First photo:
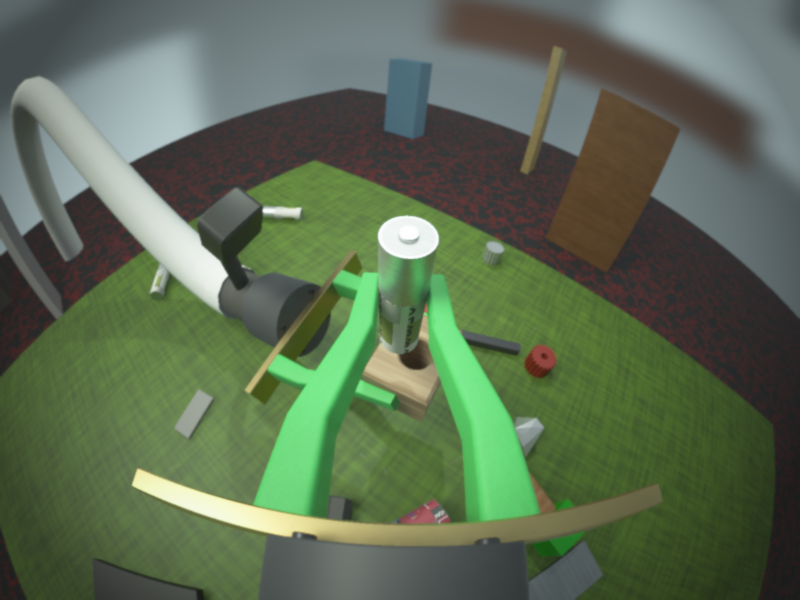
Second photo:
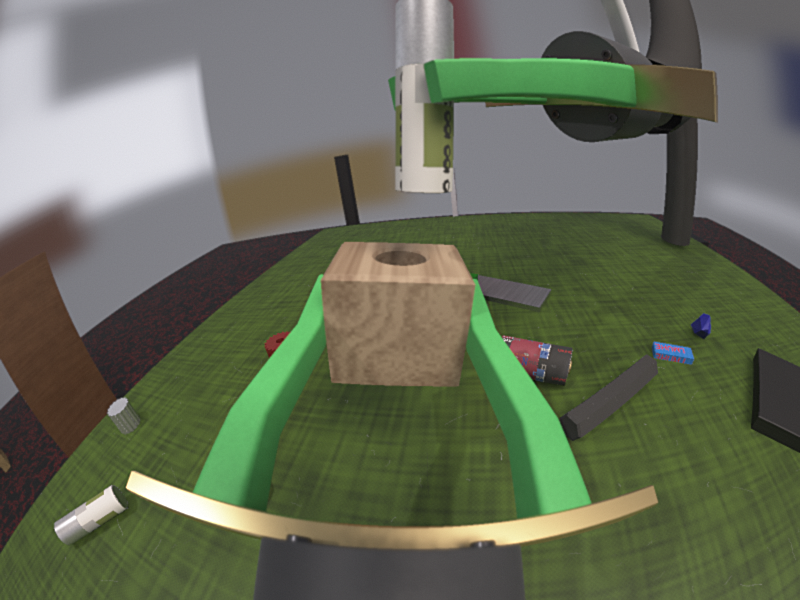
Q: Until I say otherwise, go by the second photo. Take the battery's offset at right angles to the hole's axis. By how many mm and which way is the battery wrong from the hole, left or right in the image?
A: 7 mm right
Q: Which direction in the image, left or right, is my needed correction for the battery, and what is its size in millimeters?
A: Left, 7 mm
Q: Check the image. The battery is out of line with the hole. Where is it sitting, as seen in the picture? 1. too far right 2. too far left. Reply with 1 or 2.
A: 1
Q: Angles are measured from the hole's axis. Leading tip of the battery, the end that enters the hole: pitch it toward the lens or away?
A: Away
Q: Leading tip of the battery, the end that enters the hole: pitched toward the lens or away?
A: Toward the lens
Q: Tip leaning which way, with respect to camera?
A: Toward the camera.
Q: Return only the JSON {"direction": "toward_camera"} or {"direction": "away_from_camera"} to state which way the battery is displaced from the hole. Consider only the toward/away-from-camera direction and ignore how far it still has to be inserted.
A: {"direction": "toward_camera"}
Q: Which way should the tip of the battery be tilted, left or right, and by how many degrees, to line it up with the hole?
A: Left, 2 degrees
